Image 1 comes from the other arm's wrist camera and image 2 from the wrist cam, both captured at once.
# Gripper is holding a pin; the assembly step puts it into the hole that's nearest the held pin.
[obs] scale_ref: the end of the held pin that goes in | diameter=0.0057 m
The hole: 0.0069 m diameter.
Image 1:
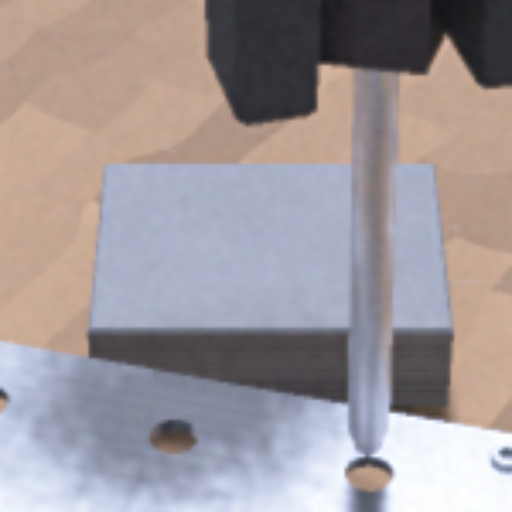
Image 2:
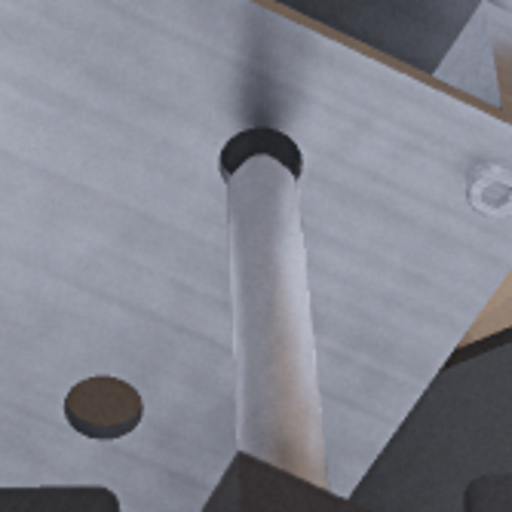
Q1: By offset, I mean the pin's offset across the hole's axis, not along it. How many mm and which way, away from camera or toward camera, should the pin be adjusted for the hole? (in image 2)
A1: 1.3 mm away from the camera.
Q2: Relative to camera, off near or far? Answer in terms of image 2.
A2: Near
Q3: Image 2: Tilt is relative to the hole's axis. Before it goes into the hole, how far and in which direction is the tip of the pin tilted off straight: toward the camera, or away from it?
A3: 7.8° away from the camera
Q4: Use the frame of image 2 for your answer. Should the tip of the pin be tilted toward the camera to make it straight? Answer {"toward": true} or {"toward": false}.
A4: {"toward": true}
